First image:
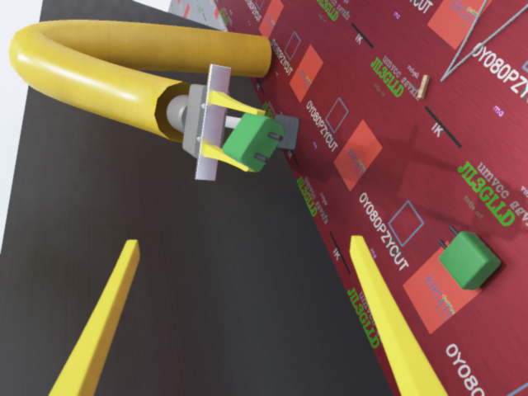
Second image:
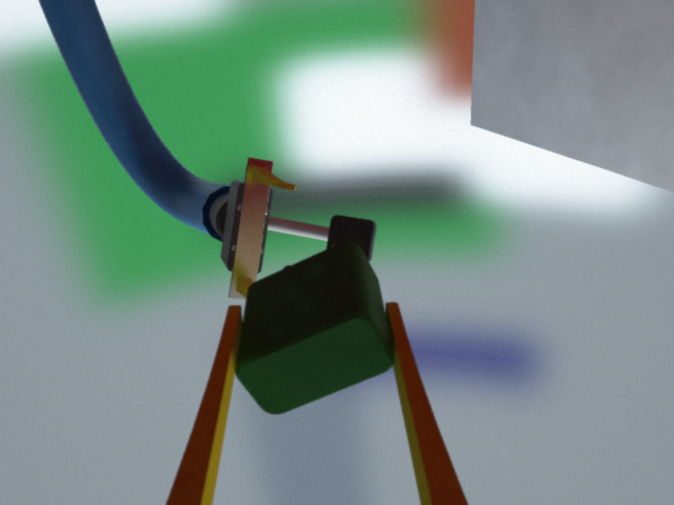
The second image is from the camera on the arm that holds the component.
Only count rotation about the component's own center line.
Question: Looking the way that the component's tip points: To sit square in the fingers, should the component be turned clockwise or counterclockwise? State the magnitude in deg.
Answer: Clockwise, 27°
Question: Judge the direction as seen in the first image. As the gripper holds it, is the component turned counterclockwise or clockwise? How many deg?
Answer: Clockwise, 27°
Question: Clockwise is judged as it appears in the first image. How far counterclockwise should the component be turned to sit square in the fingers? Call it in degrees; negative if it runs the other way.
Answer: 27
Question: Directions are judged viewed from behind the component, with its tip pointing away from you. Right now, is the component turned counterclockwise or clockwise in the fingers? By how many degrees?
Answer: Counterclockwise, 27°
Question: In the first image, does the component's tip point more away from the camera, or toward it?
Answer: Toward
